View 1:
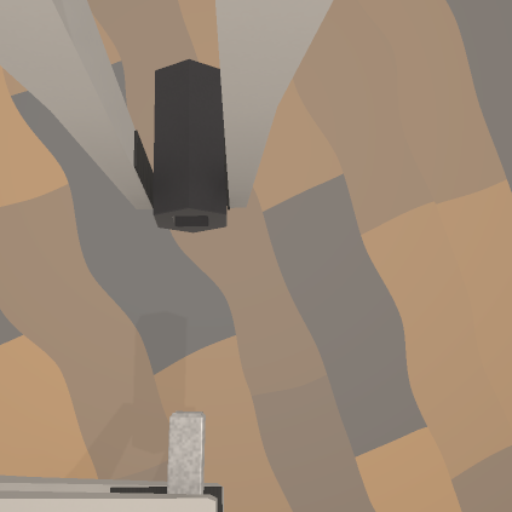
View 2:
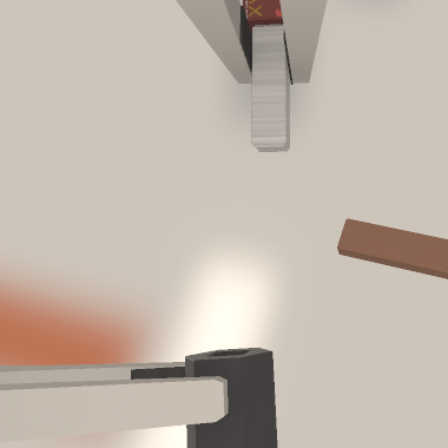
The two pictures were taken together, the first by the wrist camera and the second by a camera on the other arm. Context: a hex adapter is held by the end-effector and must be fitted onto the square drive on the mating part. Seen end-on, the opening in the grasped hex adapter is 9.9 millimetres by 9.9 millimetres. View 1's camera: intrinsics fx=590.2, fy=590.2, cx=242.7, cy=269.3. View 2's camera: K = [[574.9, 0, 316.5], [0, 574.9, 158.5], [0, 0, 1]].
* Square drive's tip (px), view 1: [188, 412]
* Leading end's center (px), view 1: [191, 221]
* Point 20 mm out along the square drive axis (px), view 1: [190, 342]
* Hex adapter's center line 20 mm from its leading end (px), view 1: [191, 155]
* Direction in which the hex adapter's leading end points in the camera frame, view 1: [0.02, 0.97, -0.23]
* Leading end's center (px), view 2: [228, 353]
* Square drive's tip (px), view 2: [271, 149]
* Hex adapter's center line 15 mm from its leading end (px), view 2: [230, 414]
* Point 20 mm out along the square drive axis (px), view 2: [270, 223]
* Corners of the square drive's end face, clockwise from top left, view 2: [254, 147], [283, 146], [287, 151], [259, 152]
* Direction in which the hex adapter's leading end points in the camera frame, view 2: [-0.07, -0.98, 0.21]
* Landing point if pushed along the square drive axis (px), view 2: [231, 150]
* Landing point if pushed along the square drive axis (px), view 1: [185, 415]
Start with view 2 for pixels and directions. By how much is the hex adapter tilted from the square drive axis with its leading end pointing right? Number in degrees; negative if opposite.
-3
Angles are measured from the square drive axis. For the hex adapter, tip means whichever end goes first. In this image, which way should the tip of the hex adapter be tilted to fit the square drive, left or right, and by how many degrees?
Right, 3 degrees
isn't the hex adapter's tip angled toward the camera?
no
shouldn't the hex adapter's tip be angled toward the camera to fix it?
yes
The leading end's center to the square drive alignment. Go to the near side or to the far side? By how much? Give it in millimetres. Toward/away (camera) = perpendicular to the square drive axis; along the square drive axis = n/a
2.4 mm to the near side
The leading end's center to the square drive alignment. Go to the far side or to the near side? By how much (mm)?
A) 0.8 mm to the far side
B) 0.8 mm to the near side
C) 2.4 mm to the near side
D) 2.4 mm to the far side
C
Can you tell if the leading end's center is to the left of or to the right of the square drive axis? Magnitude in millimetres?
10.7 mm left
